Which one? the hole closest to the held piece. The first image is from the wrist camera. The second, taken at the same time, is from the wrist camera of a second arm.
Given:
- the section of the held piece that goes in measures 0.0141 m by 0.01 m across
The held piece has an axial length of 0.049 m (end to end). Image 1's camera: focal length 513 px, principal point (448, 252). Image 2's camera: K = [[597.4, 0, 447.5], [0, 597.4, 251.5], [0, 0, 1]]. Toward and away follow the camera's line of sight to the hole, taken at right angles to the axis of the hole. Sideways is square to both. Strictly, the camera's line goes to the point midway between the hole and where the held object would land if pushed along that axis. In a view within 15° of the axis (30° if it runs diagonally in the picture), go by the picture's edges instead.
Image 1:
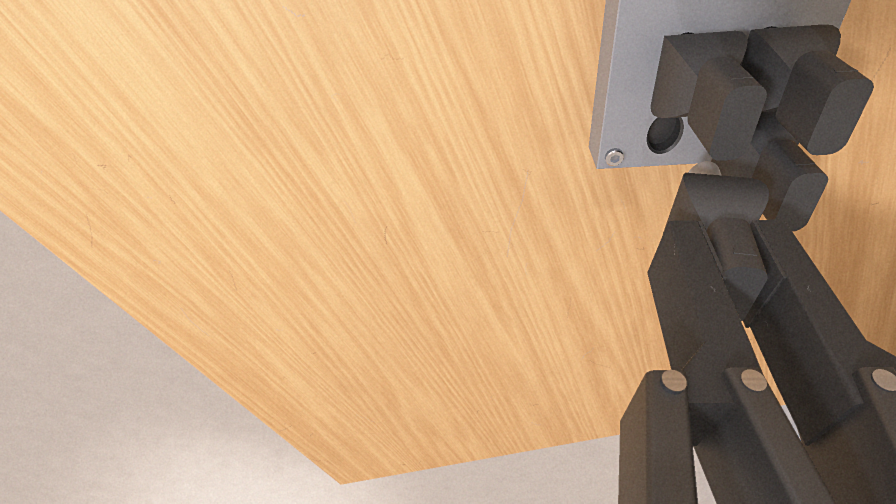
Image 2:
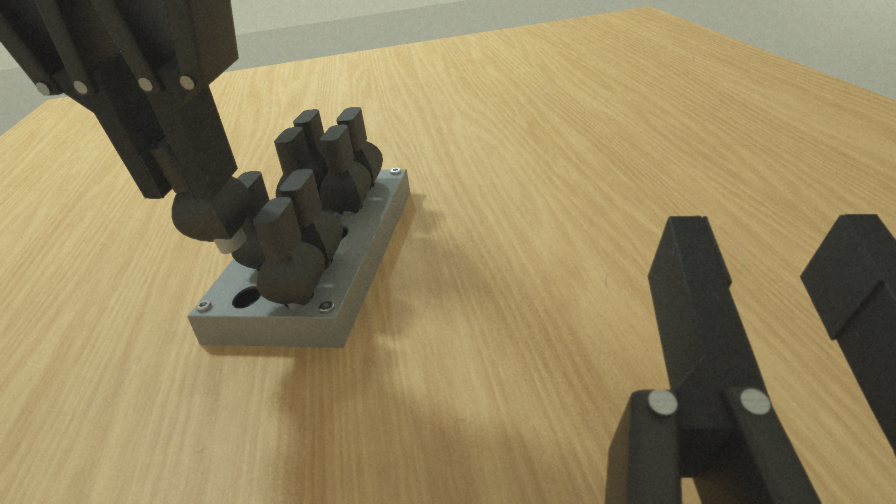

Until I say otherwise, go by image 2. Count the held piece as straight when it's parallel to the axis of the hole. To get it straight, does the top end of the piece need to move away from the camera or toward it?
Toward

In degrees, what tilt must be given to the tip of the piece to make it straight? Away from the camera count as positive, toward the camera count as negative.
+4.7°

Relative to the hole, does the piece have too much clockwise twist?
Yes.

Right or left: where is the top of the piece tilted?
left

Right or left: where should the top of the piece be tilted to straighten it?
right

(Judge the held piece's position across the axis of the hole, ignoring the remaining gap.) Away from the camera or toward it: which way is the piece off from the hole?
toward

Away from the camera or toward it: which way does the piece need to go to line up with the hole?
away

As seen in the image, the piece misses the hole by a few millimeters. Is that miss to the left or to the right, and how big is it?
To the right, 2.1 mm
